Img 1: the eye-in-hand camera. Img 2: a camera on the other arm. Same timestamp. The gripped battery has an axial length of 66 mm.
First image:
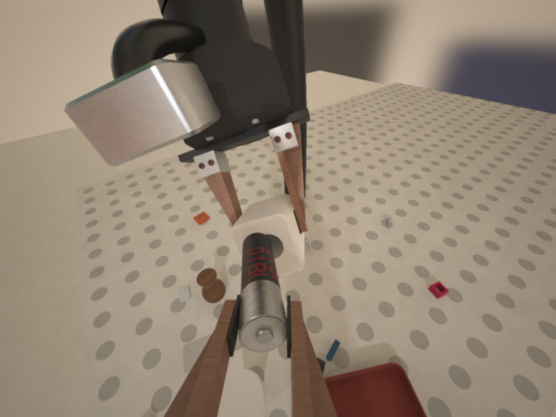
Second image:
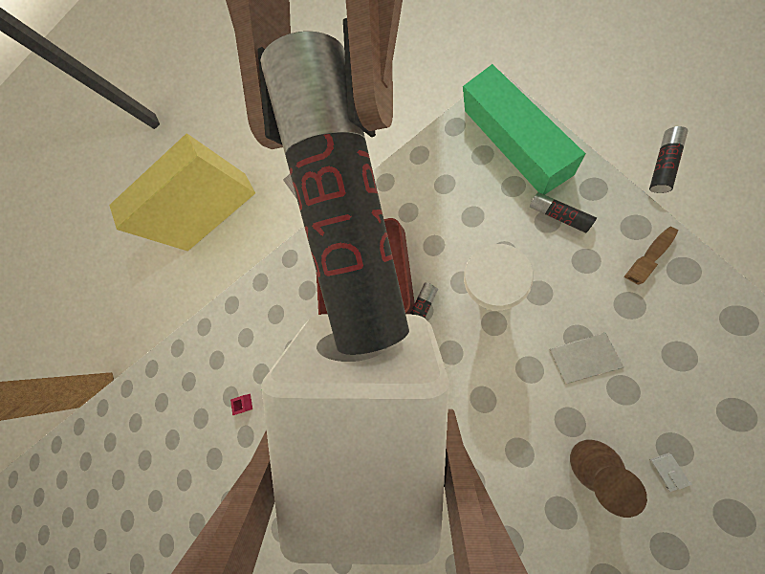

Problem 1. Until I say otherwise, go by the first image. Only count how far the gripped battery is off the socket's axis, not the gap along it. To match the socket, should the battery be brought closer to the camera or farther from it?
Farther

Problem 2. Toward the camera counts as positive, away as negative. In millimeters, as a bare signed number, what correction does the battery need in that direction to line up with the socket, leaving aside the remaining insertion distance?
-0.7

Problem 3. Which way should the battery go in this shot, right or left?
It should go right.

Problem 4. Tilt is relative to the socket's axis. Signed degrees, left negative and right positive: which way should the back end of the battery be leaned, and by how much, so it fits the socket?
-14°
